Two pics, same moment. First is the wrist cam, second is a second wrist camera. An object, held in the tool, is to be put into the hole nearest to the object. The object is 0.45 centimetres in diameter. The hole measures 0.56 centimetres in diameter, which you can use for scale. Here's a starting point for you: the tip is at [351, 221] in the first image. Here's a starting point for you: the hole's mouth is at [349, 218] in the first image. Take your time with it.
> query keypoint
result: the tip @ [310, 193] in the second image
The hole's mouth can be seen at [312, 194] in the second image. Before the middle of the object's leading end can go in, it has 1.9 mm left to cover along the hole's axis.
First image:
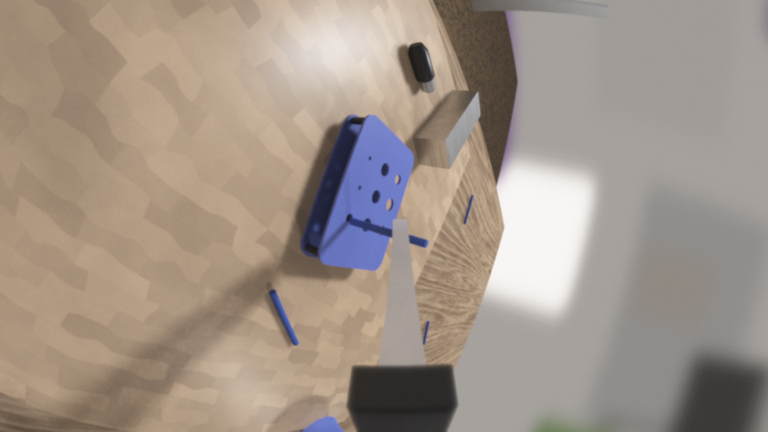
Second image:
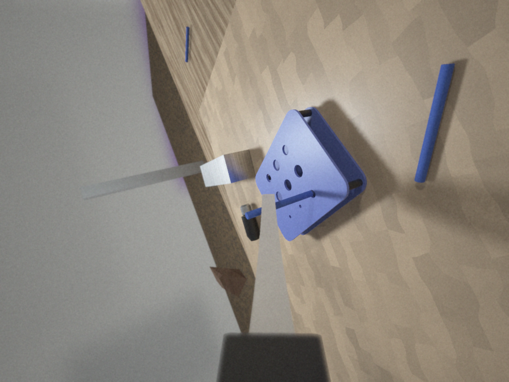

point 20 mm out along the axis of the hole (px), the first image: [375, 226]
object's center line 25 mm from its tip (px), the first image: [385, 231]
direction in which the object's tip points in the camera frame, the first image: [-0.82, -0.22, 0.53]
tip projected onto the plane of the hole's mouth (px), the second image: [313, 192]
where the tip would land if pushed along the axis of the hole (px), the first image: [349, 220]
